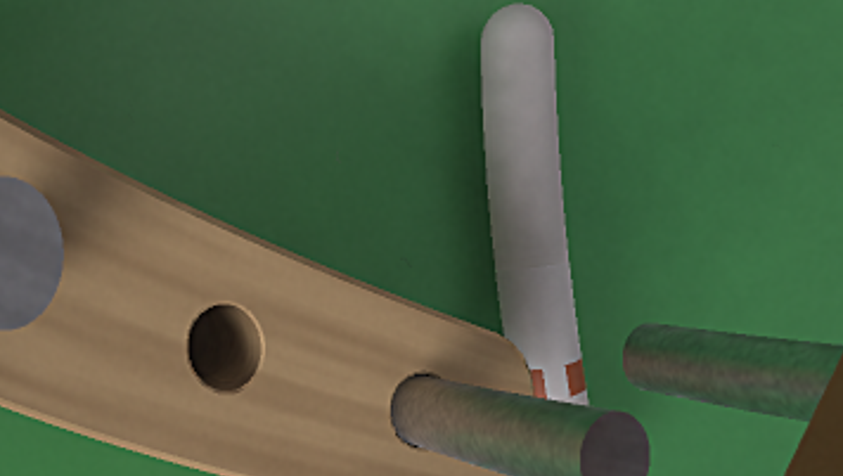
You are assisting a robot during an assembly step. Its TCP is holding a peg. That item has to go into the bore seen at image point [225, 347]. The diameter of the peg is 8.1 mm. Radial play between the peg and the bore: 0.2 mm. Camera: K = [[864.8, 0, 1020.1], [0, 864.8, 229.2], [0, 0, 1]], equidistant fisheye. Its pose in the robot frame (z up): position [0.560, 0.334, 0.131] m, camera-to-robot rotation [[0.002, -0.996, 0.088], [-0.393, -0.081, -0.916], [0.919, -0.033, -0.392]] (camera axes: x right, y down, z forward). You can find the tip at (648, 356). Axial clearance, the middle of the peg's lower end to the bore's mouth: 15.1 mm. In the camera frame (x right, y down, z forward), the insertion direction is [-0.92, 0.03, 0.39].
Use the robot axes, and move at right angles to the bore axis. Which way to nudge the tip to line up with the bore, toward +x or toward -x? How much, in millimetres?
0 mm

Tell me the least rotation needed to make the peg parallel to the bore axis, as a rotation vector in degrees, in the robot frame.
[2, 3, 0]

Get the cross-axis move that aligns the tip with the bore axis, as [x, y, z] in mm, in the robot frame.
[0.3, 47.0, 0.0]

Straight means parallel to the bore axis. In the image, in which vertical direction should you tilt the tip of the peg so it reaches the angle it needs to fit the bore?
Down

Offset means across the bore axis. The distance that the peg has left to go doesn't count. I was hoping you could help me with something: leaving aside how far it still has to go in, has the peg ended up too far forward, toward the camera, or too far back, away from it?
back

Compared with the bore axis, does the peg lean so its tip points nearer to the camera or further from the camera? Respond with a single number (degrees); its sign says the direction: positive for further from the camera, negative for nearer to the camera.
+2

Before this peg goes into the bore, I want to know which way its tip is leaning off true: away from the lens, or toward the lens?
Away from the lens

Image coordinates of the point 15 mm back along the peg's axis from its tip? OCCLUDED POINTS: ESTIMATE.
(737, 371)

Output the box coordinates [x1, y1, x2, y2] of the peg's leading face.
[622, 323, 672, 390]

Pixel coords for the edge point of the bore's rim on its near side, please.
(189, 341)

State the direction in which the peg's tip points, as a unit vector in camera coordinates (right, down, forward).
[-0.90, -0.01, 0.43]

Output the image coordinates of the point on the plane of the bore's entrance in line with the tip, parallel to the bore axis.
(572, 349)

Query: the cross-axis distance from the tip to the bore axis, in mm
47

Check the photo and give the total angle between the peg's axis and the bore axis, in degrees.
3
